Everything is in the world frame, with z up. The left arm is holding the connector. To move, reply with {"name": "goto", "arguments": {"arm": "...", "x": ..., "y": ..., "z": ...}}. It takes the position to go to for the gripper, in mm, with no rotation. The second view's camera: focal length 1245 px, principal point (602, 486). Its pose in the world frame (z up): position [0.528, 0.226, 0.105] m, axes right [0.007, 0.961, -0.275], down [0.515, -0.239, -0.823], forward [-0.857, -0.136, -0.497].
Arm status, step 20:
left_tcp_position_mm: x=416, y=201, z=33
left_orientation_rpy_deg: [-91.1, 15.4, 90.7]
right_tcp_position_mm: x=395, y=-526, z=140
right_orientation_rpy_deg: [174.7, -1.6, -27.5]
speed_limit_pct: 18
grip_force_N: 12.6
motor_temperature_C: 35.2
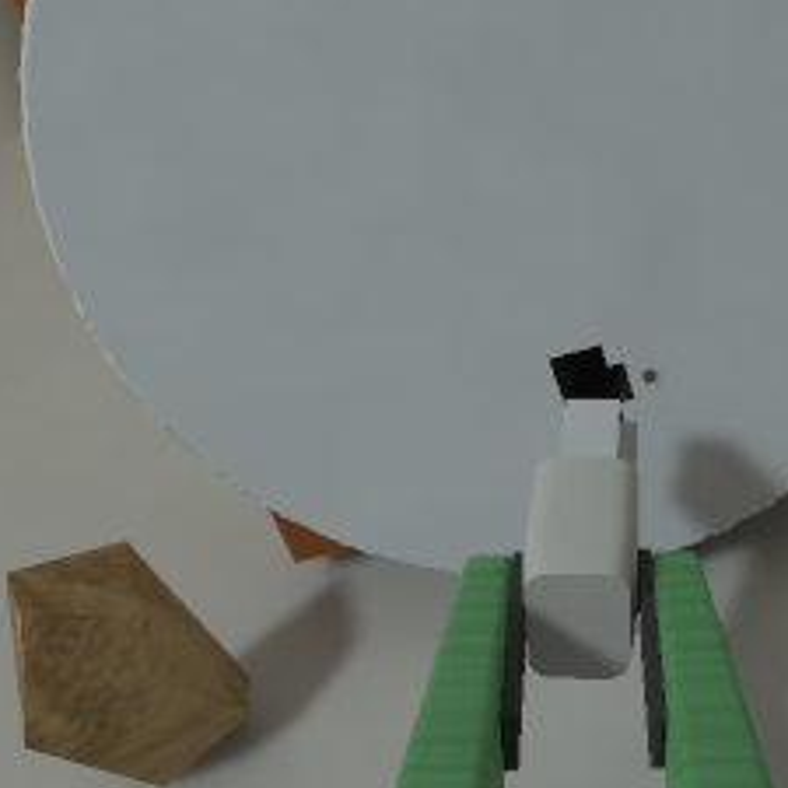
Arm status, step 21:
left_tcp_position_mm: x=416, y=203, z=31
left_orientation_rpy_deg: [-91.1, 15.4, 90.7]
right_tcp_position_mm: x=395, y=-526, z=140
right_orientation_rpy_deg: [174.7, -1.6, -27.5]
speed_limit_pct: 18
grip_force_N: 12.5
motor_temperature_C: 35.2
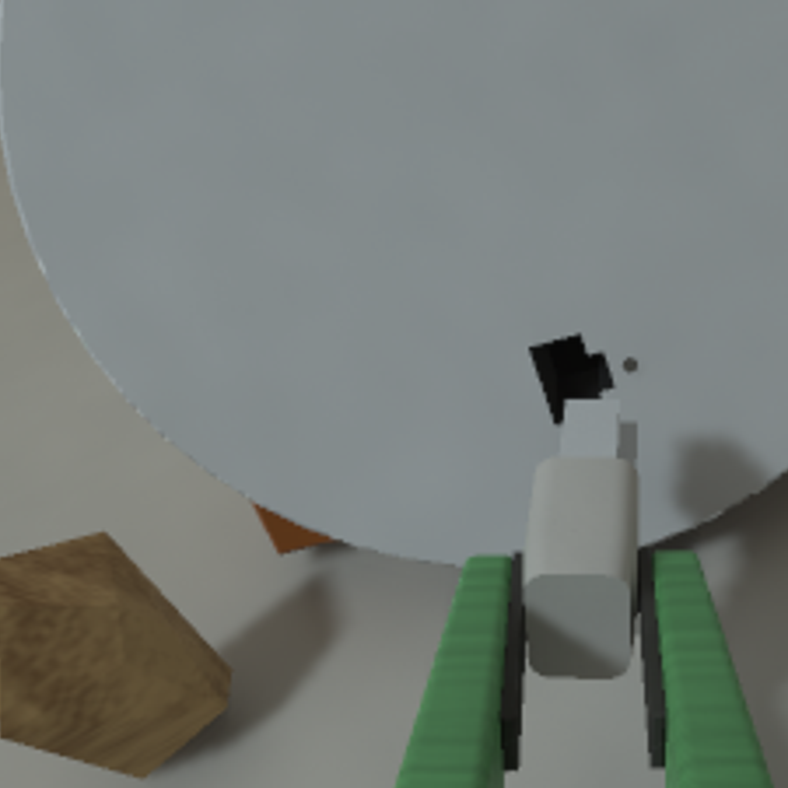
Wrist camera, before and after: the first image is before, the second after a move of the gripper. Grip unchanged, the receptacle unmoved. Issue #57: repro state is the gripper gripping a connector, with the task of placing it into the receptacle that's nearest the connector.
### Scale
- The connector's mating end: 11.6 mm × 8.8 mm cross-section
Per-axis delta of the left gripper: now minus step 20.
x=0, y=2, z=-2
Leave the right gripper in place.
{"name": "goto", "arguments": {"arm": "right", "x": 395, "y": -526, "z": 140}}
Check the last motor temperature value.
35.2 C
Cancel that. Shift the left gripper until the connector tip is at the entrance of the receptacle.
{"name": "goto", "arguments": {"arm": "left", "x": 402, "y": 200, "z": 33}}
